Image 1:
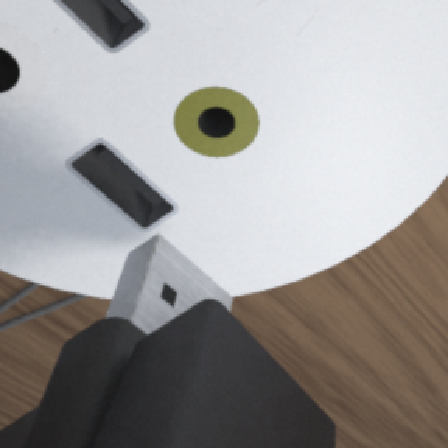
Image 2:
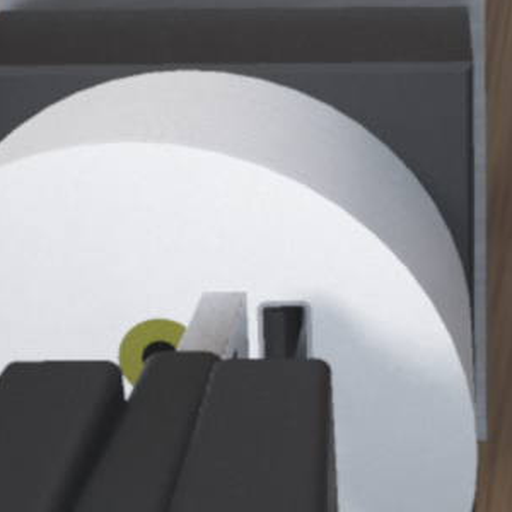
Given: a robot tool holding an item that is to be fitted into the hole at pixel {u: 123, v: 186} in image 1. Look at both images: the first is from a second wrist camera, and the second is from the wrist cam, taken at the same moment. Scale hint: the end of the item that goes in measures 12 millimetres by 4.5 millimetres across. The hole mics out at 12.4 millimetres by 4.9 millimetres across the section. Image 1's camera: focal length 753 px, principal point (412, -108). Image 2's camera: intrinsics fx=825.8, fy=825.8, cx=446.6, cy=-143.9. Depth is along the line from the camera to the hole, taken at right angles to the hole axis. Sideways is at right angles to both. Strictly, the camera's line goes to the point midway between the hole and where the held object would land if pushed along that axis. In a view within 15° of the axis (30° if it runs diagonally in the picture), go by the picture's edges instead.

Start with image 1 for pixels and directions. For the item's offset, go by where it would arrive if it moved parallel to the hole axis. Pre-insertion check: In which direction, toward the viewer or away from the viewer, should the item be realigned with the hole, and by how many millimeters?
Toward the viewer, 1.4 mm
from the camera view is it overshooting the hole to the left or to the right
to the right
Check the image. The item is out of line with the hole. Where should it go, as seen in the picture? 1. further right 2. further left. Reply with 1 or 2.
2
